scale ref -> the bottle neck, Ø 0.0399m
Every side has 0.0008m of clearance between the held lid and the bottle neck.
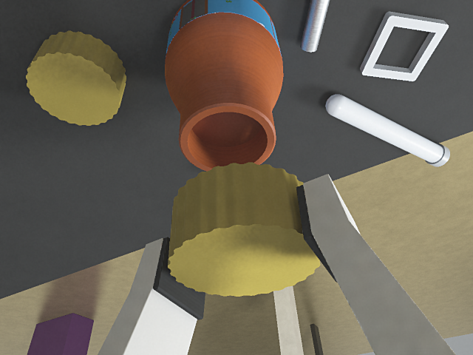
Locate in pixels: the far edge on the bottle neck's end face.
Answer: (230, 174)

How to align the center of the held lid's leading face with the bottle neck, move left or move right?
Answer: Left

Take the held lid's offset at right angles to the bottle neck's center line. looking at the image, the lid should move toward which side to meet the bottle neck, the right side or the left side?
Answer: the left side

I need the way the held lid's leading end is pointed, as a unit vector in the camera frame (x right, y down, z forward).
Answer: [-0.07, -0.77, 0.64]

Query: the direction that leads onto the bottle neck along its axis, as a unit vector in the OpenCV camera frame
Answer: [-0.07, -0.77, 0.64]

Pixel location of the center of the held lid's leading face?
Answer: (241, 208)

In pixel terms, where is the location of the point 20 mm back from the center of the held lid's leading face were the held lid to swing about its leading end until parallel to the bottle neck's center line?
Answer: (245, 262)

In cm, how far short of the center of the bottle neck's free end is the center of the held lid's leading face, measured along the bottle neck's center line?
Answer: 3.48 cm

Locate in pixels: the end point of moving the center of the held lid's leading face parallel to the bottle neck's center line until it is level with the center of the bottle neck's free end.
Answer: (236, 138)

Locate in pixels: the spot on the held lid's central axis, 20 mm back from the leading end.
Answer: (245, 262)

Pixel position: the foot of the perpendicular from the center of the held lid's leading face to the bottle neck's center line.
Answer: (231, 213)

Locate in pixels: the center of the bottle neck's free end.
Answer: (227, 143)

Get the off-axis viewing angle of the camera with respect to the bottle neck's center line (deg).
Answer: 43.8°

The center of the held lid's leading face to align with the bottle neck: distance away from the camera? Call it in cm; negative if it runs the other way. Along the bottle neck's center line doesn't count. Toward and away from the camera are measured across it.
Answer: 0.24

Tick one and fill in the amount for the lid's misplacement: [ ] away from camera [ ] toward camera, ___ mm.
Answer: Toward camera, 2.4 mm

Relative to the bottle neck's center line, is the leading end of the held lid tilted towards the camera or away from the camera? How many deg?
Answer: 0.0°

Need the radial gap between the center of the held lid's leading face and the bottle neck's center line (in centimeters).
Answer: 0.45 cm

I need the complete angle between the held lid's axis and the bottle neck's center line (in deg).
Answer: 0.0°
